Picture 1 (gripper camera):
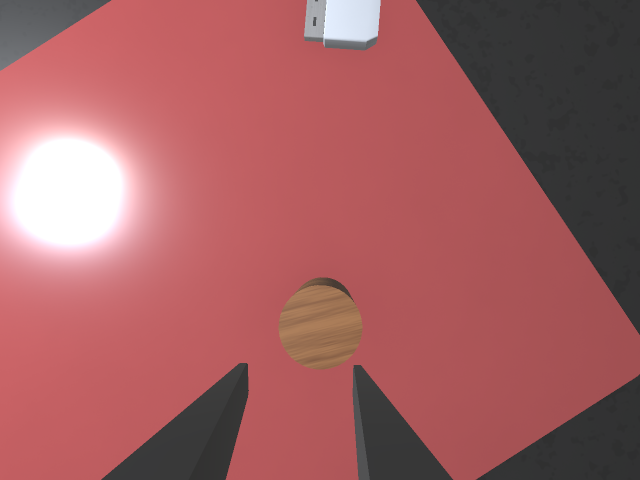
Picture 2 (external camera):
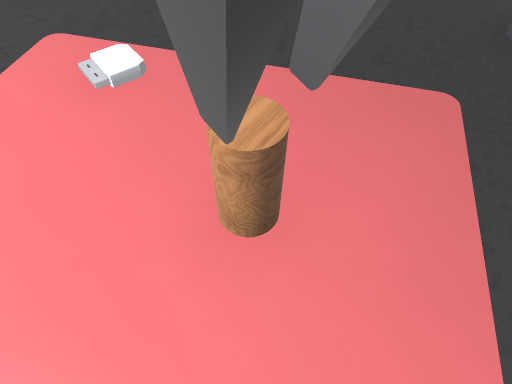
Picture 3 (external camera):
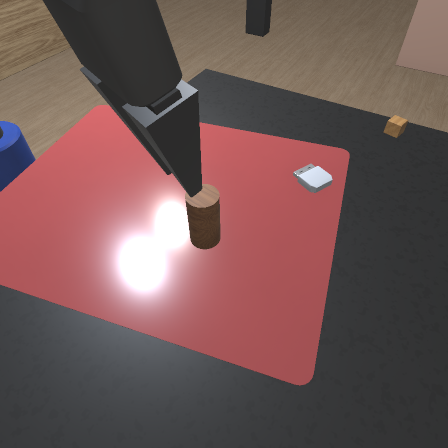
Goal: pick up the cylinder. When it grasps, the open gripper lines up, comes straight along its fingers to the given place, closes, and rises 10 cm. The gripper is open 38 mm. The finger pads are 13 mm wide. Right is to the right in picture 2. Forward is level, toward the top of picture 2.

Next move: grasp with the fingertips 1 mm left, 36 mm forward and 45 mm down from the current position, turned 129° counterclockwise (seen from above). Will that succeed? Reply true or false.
false
